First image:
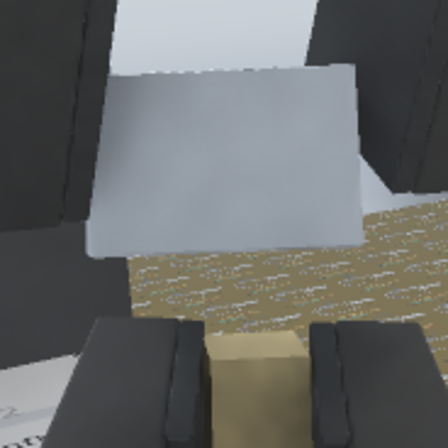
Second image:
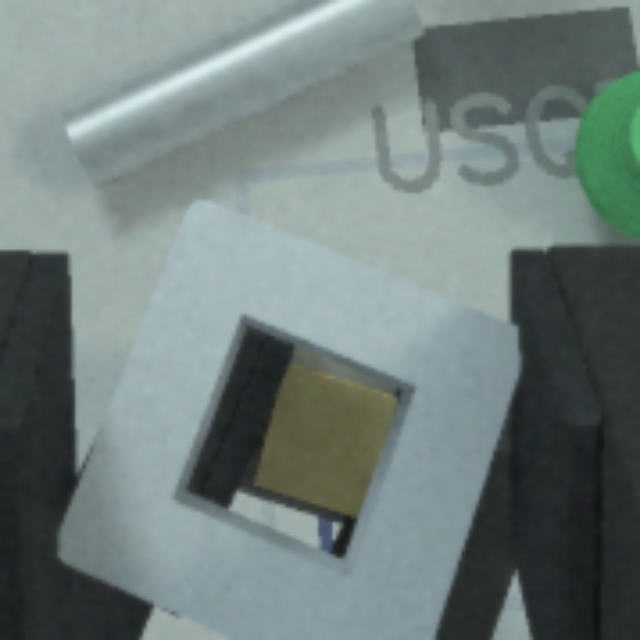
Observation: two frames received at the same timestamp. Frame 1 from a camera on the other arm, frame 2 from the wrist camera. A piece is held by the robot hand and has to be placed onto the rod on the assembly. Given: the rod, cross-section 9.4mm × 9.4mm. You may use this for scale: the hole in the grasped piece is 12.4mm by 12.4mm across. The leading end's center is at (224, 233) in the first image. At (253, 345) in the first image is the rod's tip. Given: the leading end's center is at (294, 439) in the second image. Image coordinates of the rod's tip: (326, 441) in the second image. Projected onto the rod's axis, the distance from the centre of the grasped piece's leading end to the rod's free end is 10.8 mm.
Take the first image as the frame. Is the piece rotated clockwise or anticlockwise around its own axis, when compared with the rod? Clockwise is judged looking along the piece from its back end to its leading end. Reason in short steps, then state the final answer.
Across its leading end, its midline runs from (99, 238) to (349, 228)
Matched to the rod, that would run from (98, 240) to (347, 227)
So it's rolled about 6° clockwise
Final answer: Clockwise
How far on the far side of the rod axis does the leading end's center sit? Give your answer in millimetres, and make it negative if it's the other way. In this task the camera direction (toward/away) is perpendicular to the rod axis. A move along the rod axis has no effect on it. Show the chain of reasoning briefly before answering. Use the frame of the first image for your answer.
Leading end at (224, 233), rod at (253, 345)
Gap along the axis ≈ 10.8 mm
Pushed straight on, it lands at (226, 346)
Its miss has a component of 1.1 px nearer to the camera
Scale that way ≈ 2.74 px/mm
Offset = 1.1 / 2.74 = 0.4 mm
Final answer: -0.4
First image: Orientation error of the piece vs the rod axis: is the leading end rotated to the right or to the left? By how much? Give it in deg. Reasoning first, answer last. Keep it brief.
Leading end at (224, 233)
10 mm back along its center line: (220, 130)
If it were straight, that would be at (221, 130)
The difference has a component of 2.0 px to the left
At about 10.18 px/mm, that's 2.0 / 10.18 = 0.2 mm
Its back end leans asin(0.2 / 10) = 1° that way, so its leading end points to the right
Final answer: Right, 1 degree
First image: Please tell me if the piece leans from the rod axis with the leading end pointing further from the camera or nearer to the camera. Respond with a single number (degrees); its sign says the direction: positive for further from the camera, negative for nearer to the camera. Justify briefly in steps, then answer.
If it were straight, the piece would be seen about 80° from end-on
It's seen about 82° from end-on
Its back end leans 82 - 80 = 2° further from the camera, so its leading end points nearer to the camera
Final answer: -2
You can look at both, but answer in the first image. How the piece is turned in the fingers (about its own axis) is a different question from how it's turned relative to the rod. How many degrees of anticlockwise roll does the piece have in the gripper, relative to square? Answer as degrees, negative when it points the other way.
-22
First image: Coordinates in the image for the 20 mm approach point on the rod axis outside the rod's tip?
(248, 137)
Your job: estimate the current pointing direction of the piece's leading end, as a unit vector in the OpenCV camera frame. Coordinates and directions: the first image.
[0.04, 1.00, -0.08]
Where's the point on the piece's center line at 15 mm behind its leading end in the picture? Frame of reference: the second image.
(295, 442)
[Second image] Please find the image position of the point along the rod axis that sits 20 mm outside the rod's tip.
(333, 456)
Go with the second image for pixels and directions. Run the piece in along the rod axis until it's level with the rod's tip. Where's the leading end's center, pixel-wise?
(293, 432)
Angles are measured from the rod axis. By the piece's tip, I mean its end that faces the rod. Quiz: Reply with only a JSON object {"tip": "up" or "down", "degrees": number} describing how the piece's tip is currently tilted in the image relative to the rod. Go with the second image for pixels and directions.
{"tip": "down", "degrees": 2}
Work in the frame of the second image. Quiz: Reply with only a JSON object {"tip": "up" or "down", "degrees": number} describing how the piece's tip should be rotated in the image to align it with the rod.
{"tip": "up", "degrees": 2}
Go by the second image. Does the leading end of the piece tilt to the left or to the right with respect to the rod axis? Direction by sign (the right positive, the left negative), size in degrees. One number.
0
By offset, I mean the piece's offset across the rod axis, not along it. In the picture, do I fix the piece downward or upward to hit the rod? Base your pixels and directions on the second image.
Fix it downward in the picture.
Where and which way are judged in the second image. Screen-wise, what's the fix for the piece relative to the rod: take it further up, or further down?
Take it further down on the screen.
